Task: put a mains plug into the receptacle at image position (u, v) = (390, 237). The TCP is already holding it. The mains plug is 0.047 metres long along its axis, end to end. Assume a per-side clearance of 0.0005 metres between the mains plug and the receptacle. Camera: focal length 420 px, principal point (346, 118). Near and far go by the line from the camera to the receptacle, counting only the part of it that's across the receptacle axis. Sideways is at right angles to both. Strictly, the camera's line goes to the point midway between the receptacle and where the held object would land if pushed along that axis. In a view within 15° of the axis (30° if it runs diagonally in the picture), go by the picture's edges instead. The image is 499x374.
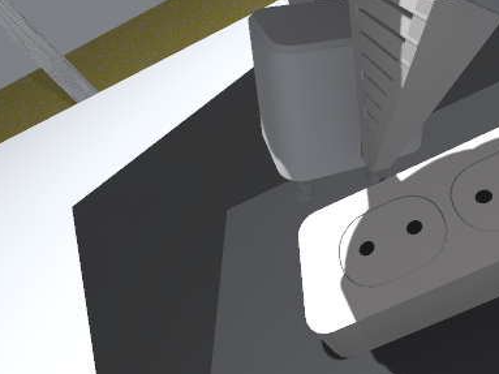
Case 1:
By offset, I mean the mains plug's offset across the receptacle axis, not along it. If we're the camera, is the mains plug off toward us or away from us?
toward us
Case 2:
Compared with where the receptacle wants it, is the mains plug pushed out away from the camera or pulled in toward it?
Pulled in
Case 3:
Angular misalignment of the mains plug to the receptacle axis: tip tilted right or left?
Left
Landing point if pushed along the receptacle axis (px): (401, 279)
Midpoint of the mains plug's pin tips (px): (340, 188)
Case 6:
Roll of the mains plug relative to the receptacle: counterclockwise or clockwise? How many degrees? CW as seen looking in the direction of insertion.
Counterclockwise, 13°
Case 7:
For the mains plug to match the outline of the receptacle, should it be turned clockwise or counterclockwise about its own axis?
Clockwise
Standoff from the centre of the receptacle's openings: 48 mm
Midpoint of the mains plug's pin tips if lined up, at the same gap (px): (334, 148)
